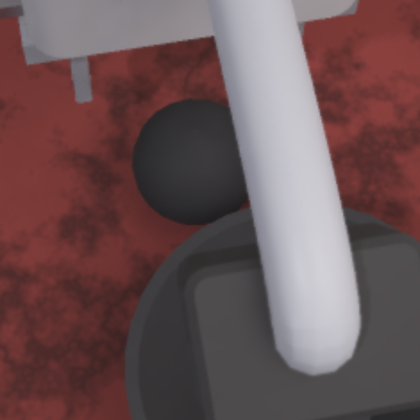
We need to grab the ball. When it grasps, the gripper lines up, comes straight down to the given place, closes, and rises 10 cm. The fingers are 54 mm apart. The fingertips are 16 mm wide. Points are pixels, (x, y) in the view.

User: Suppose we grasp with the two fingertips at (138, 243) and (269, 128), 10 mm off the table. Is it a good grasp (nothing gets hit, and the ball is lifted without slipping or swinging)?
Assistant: Yes
